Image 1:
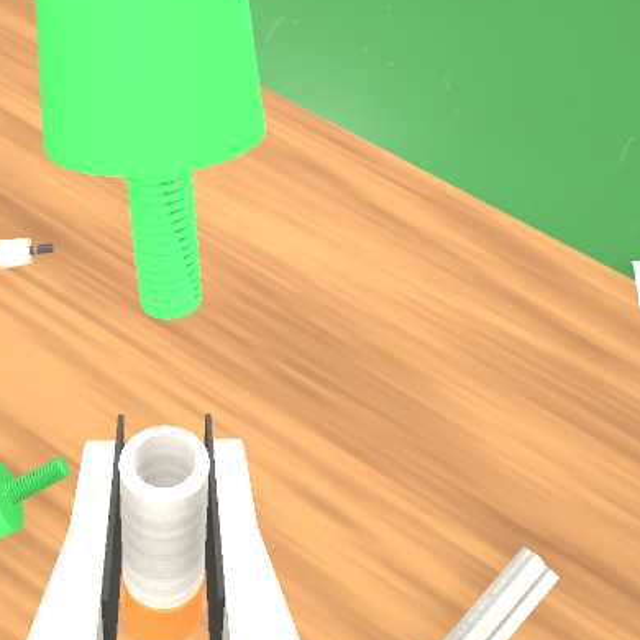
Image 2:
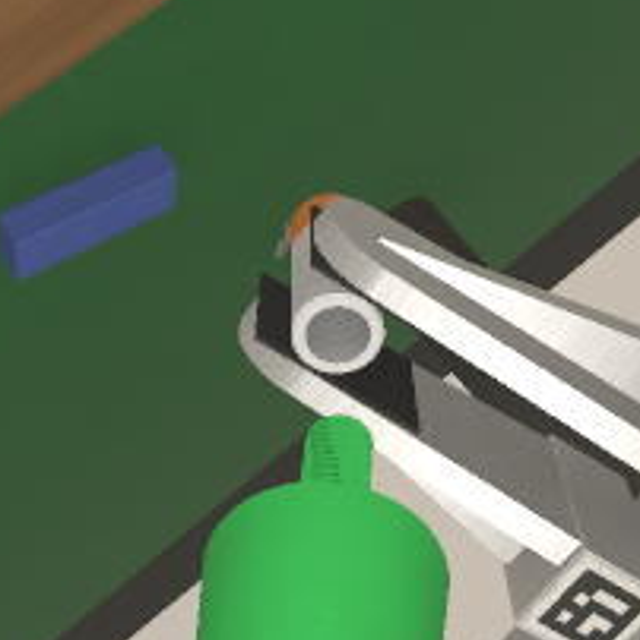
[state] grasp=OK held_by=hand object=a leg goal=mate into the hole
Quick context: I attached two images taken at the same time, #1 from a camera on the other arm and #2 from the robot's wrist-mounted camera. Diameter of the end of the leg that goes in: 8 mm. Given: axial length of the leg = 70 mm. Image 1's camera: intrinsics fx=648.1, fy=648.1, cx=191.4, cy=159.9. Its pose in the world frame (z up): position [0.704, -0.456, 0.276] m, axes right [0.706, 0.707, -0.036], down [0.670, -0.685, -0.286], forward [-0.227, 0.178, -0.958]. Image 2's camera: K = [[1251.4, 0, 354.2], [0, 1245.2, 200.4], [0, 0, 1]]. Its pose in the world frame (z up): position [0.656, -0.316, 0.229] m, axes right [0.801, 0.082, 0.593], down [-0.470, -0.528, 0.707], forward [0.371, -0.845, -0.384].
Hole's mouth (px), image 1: x=164, y=460
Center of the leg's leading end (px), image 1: x=171, y=302
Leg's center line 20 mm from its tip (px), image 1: x=157, y=156
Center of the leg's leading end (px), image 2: x=340, y=440
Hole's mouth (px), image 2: x=337, y=335
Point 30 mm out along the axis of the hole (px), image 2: x=347, y=465
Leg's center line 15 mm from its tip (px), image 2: x=331, y=525
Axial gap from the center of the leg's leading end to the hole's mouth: 26.9 mm
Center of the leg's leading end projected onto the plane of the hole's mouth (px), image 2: x=332, y=326
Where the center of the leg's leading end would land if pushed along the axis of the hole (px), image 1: x=169, y=451

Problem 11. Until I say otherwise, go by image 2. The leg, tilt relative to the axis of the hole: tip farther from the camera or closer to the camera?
Closer

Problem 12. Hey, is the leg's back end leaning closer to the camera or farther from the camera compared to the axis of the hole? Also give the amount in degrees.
2° farther

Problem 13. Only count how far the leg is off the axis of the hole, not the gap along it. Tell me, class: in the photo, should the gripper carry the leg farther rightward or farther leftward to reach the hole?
It should carry it farther rightward.

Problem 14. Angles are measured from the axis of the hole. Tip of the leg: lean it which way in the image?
Left

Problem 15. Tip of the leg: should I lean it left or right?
Left.

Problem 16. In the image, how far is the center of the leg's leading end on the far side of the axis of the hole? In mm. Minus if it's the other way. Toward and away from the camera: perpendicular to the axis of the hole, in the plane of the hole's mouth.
-1.4

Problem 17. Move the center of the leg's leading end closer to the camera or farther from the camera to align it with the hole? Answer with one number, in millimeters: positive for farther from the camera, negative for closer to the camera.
1.4

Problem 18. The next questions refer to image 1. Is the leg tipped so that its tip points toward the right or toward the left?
Its tip points toward the right.

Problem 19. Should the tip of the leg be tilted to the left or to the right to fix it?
The tip should be tilted to the left.
